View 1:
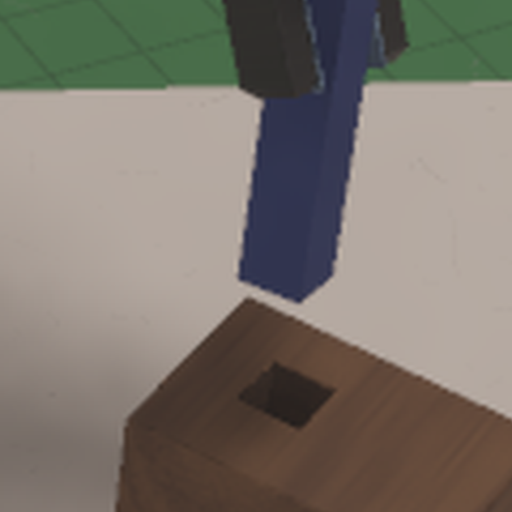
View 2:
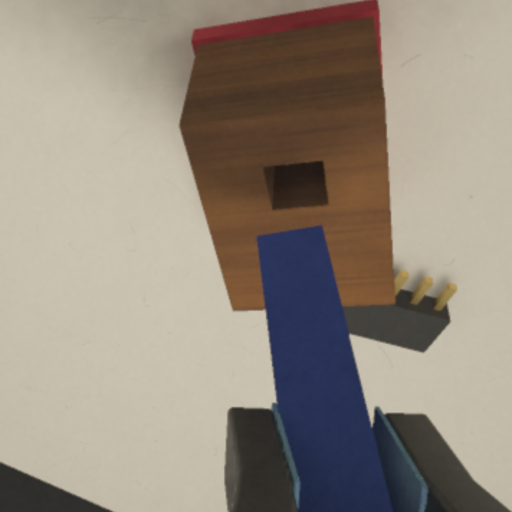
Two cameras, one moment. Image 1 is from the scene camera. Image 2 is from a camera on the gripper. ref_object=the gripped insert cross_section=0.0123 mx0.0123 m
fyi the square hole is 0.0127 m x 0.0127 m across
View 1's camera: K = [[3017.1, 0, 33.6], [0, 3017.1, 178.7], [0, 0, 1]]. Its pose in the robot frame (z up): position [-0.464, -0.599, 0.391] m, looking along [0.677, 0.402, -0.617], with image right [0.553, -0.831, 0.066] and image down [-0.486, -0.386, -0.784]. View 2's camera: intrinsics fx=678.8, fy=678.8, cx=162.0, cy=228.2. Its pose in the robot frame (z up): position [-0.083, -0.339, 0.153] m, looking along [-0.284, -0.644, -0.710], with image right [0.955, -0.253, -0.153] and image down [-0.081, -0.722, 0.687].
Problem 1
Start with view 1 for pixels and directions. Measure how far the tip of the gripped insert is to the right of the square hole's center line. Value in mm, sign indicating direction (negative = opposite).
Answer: -3

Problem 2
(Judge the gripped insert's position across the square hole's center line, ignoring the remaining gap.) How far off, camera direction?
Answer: 2 mm too far from the camera.

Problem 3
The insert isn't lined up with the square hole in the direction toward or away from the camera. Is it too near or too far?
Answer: Too far

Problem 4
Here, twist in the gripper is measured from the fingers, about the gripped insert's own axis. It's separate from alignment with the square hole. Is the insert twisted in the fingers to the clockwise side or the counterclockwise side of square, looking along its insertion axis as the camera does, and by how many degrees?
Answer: the counterclockwise side, 15 degrees

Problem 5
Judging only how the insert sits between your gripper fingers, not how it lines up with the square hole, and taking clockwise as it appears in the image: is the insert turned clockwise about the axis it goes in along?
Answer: No

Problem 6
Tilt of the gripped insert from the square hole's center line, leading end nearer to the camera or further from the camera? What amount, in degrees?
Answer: 9° nearer

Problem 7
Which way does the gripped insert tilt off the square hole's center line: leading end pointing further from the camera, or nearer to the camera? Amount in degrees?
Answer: 9° nearer
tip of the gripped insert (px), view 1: (285, 278)
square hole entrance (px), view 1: (287, 394)
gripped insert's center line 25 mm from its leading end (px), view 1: (304, 151)
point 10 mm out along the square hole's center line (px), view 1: (293, 352)
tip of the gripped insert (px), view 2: (293, 254)
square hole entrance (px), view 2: (296, 186)
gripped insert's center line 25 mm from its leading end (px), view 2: (311, 354)
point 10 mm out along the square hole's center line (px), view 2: (295, 217)
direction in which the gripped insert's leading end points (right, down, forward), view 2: [0.03, -0.62, 0.78]
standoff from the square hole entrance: 25 mm
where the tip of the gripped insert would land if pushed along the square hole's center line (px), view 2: (294, 173)
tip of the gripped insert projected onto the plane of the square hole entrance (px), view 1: (268, 385)
